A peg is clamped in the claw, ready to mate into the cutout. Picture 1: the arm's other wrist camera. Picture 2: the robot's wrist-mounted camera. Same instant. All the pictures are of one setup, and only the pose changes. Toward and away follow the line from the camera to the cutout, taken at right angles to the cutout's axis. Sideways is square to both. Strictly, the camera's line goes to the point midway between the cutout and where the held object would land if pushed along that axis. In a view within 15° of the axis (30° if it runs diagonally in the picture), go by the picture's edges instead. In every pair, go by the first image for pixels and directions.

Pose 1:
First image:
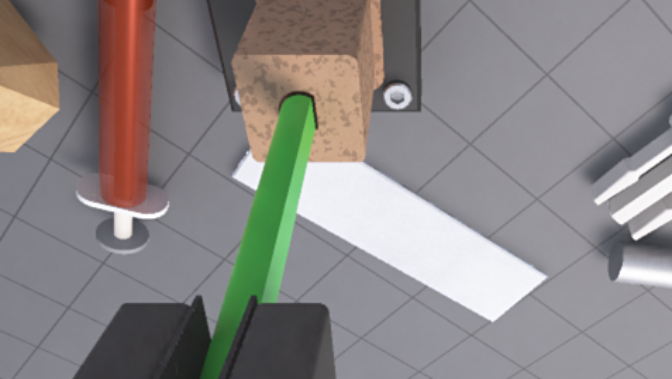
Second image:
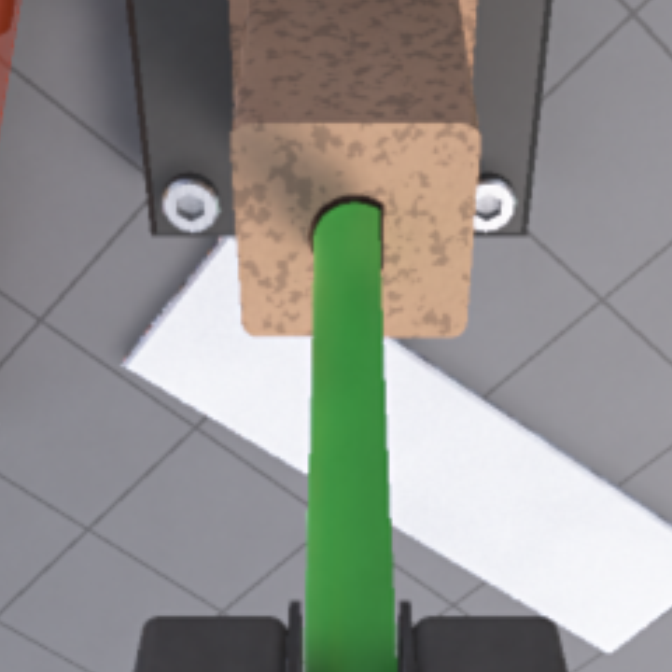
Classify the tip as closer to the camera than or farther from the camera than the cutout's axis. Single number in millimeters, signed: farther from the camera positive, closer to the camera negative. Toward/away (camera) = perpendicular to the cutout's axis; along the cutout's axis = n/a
0
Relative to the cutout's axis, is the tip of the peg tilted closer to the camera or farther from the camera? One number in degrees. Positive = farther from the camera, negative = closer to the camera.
0
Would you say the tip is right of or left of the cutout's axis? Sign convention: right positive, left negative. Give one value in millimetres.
0

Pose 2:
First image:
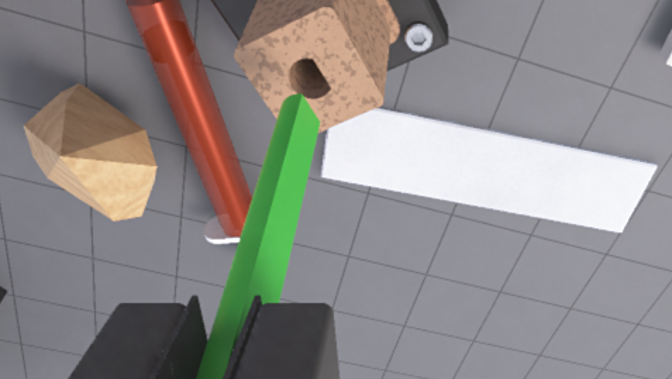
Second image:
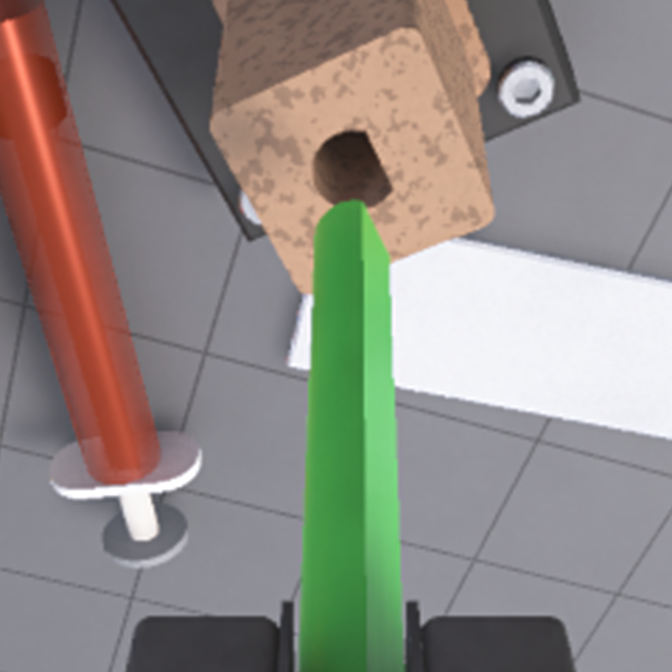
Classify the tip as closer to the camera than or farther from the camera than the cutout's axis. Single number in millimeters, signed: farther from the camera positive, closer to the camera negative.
0
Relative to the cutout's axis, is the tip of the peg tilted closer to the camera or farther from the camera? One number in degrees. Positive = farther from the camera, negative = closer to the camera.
0
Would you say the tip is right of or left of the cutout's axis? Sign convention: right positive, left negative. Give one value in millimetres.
0

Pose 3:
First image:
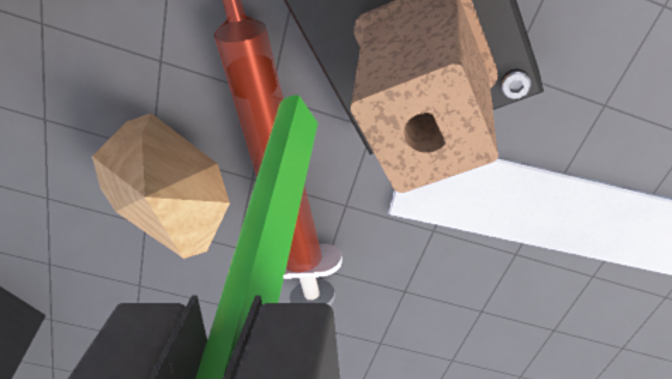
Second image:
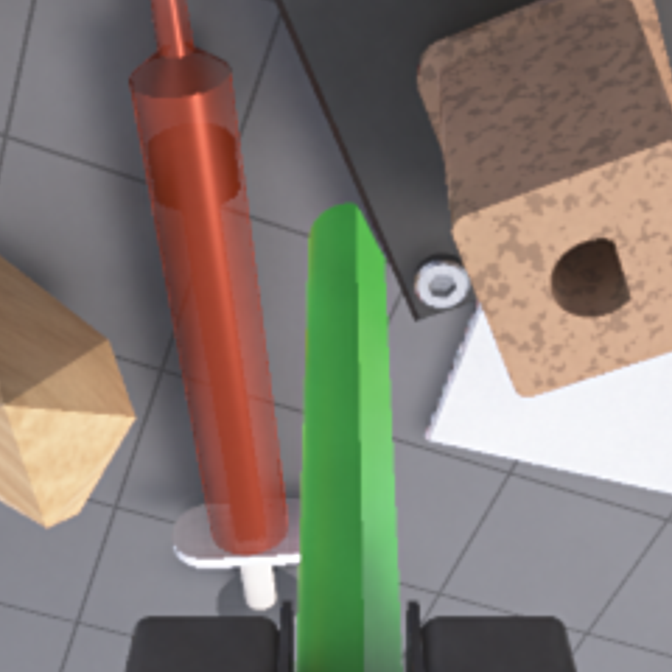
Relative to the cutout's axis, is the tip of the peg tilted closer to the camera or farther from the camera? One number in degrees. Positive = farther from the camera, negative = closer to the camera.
0
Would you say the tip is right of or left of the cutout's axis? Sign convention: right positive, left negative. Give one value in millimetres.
-24
